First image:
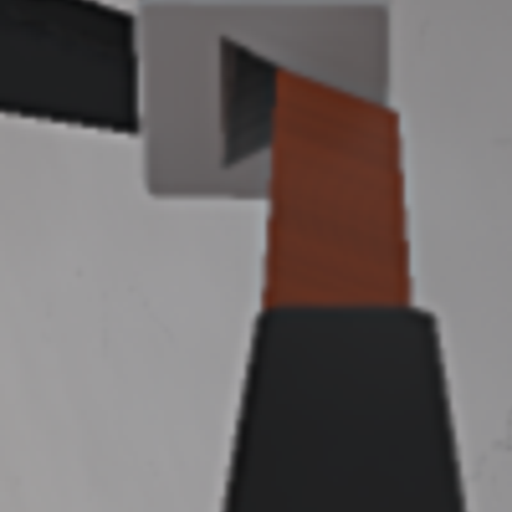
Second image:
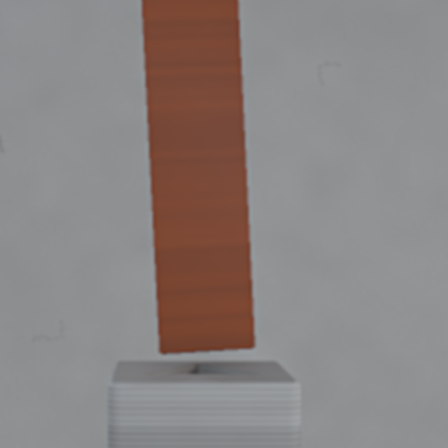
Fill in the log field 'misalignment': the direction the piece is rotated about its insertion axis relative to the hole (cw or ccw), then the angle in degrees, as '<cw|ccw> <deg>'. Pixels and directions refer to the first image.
ccw 8
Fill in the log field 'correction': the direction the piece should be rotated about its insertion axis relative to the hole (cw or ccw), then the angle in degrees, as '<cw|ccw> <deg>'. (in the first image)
cw 8
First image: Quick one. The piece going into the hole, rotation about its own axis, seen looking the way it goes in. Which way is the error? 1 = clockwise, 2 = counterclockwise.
2
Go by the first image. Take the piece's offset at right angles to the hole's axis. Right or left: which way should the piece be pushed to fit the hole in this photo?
It should be pushed to the left.
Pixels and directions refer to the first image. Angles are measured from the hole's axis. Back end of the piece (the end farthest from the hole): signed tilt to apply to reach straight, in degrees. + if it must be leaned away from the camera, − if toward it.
3°
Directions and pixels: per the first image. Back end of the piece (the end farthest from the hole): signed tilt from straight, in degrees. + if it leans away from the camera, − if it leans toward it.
-3°
